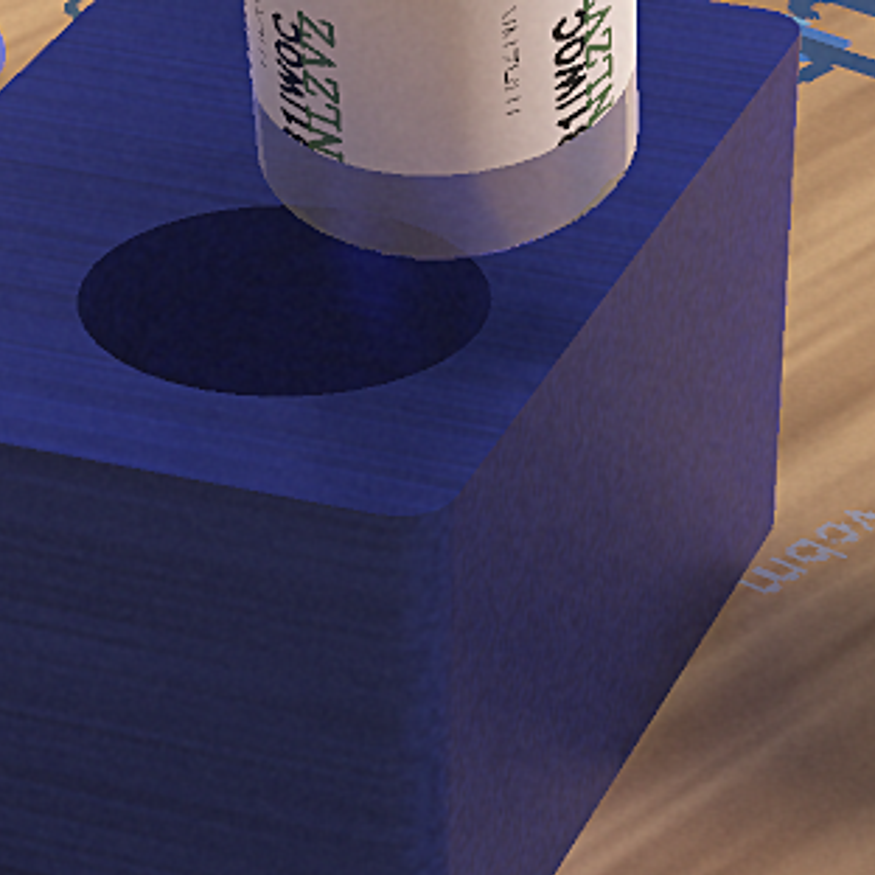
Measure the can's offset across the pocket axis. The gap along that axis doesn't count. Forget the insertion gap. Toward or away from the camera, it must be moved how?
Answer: Toward the camera
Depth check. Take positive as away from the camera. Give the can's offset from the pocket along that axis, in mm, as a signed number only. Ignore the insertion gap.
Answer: +12.6
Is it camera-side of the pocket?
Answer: No.
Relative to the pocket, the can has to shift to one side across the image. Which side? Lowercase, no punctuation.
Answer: left
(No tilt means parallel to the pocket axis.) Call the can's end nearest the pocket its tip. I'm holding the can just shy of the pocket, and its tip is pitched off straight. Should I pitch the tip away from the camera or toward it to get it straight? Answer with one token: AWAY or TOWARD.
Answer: TOWARD
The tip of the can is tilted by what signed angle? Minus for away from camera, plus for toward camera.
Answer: -12.9°
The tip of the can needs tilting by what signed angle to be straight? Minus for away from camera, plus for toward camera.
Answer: +12.9°
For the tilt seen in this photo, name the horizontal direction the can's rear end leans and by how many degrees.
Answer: Left, 3.3°
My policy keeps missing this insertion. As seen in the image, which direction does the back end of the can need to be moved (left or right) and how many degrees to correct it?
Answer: Right, 3.3 degrees
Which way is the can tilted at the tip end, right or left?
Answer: Right
